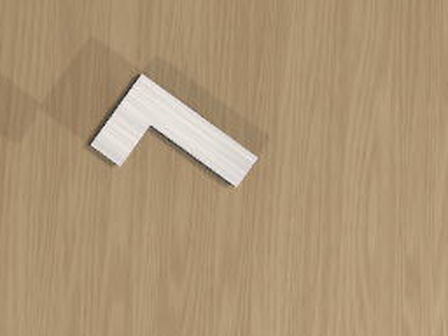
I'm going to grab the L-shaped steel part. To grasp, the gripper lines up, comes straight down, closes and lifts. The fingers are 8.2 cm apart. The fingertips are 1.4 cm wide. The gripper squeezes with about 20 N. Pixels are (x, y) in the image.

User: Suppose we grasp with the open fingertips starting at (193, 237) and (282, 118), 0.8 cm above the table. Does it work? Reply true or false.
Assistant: true
